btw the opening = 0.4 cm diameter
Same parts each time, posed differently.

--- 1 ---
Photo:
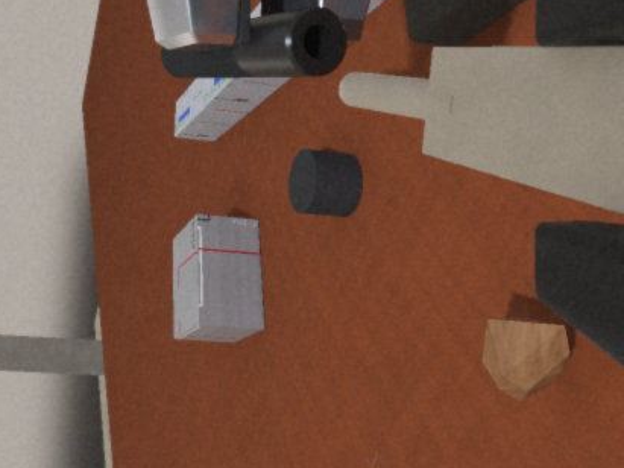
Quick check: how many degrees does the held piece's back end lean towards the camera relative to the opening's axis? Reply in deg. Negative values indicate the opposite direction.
-0.1

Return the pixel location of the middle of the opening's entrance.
[318, 41]

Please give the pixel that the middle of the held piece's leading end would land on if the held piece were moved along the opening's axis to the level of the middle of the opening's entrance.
[317, 88]

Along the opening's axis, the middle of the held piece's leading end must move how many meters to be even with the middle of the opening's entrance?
0.0068 m

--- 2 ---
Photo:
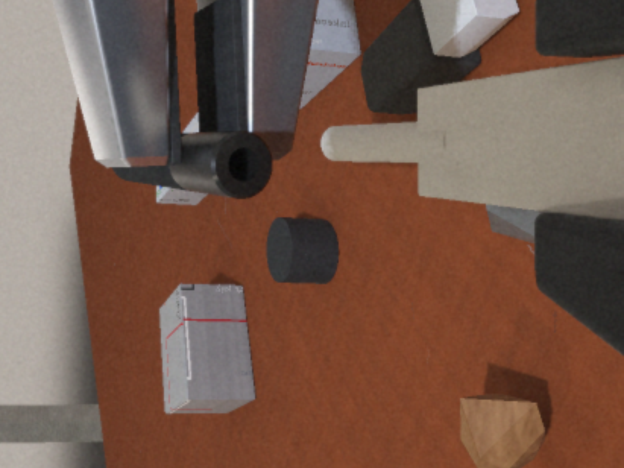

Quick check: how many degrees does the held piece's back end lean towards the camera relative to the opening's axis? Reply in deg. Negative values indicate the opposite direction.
-4.7

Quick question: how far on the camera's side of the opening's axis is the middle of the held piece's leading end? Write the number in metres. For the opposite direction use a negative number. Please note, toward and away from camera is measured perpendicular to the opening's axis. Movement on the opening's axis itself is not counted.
-0.0050

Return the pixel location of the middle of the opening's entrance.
[243, 164]

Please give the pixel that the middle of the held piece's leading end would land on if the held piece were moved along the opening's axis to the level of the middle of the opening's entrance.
[282, 143]

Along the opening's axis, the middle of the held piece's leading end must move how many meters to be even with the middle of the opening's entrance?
0.0106 m

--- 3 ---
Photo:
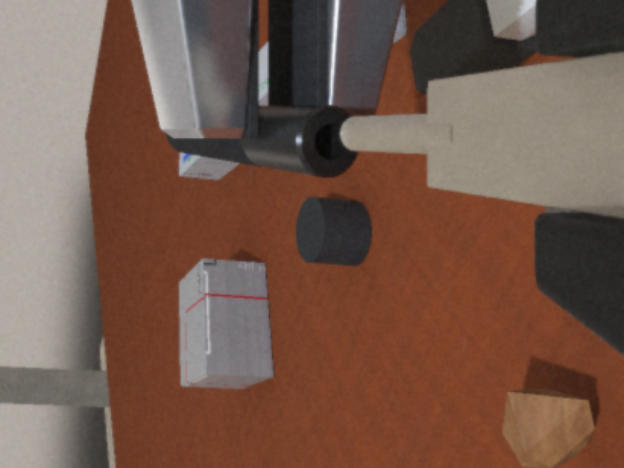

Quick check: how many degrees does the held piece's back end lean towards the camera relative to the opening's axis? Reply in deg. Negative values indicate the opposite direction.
0.2

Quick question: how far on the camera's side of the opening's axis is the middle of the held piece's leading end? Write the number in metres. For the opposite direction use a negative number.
-0.0009

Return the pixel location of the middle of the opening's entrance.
[330, 141]

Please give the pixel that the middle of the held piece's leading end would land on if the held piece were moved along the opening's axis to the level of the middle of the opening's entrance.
[338, 132]

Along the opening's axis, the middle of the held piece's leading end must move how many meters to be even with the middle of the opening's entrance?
0.0030 m

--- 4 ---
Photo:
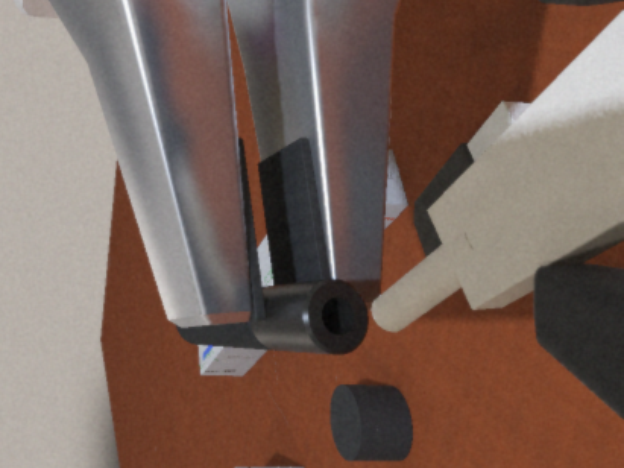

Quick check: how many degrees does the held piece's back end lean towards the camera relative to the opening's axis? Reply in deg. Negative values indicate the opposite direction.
2.1

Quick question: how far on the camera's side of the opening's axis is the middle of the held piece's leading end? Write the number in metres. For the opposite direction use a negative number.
-0.0013

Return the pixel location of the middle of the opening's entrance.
[338, 316]

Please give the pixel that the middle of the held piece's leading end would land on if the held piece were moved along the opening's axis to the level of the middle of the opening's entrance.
[348, 315]

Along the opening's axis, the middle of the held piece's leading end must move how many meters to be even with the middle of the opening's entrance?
0.0070 m

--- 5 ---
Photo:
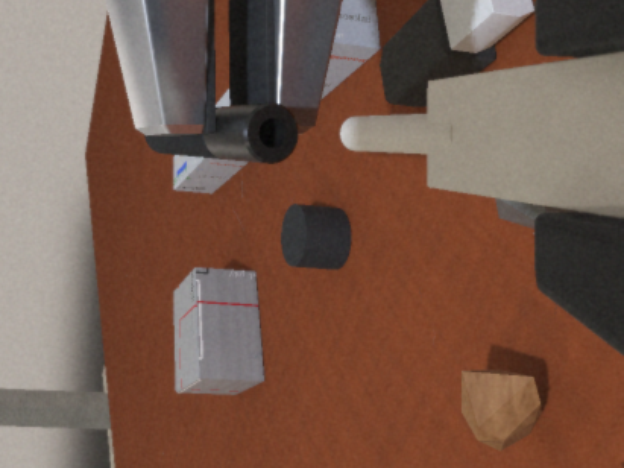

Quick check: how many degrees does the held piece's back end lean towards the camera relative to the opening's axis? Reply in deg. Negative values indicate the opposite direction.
0.0

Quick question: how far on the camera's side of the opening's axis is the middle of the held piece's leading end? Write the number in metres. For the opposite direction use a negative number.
0.0000

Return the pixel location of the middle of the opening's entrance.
[272, 133]

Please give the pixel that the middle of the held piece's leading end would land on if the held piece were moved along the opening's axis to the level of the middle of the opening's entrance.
[272, 133]

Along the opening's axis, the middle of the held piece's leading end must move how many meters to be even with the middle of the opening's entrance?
0.0180 m

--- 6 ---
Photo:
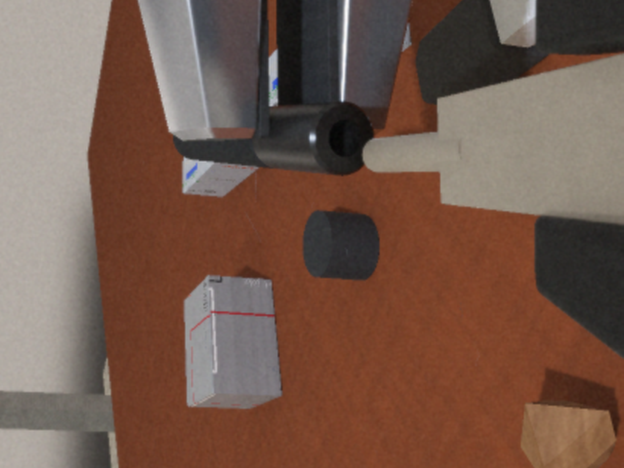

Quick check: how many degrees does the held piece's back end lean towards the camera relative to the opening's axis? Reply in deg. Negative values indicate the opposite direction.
6.3

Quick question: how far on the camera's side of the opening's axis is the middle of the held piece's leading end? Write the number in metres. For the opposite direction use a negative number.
-0.0031

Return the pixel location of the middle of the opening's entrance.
[344, 138]

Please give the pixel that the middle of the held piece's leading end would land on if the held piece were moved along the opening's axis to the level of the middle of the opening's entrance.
[369, 154]

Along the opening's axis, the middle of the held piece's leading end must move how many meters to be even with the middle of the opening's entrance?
0.0014 m

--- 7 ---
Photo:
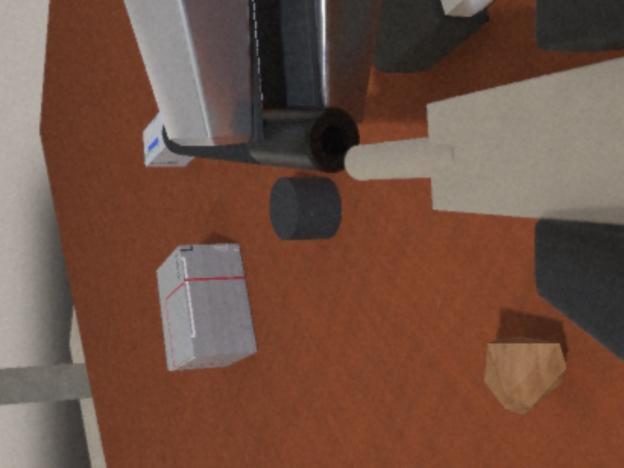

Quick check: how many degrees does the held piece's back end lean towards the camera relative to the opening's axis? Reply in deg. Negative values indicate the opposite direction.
6.0

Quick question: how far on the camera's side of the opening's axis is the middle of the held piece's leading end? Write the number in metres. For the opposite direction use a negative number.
0.0039

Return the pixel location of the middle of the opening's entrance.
[334, 140]

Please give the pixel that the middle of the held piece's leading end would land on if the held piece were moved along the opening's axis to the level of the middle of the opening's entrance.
[306, 157]

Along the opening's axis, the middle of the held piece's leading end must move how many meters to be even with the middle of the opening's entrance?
0.0094 m

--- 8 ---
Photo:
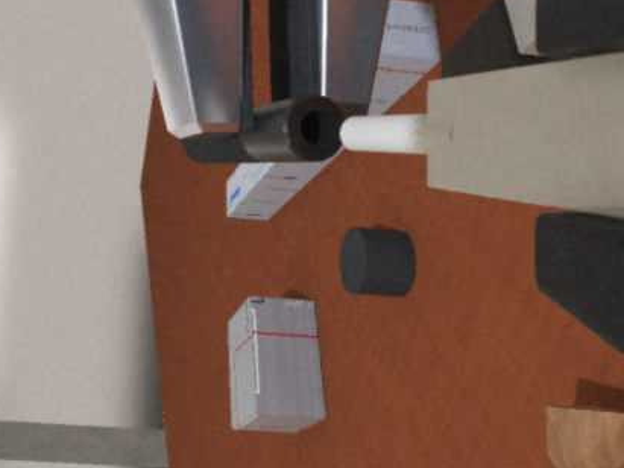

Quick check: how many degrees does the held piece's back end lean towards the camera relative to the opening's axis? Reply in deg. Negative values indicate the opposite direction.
-4.4

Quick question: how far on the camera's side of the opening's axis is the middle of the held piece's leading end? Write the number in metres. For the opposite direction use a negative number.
-0.0002

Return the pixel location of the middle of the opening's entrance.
[316, 127]

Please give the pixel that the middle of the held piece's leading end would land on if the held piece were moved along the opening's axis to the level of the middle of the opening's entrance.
[318, 136]

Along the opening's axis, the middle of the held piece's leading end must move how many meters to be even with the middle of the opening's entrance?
0.0082 m
